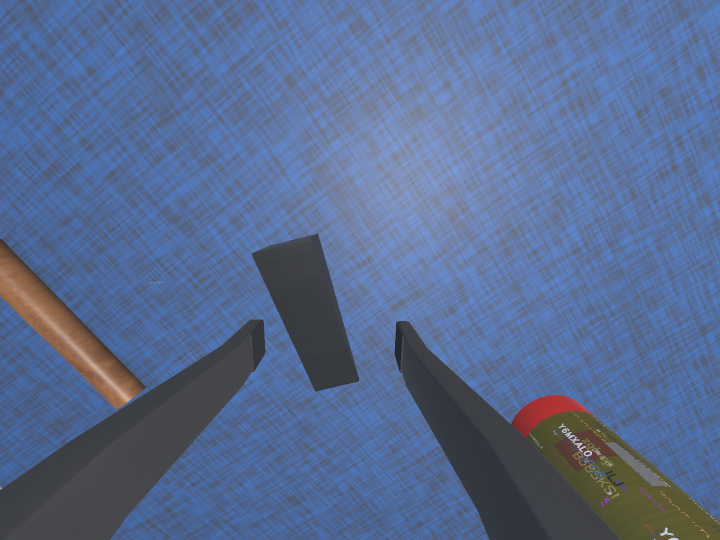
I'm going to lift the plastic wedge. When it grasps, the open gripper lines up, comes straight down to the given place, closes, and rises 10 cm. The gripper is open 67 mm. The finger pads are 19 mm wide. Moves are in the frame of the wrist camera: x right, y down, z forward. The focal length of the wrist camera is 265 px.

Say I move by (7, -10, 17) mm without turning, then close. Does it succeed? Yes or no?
No
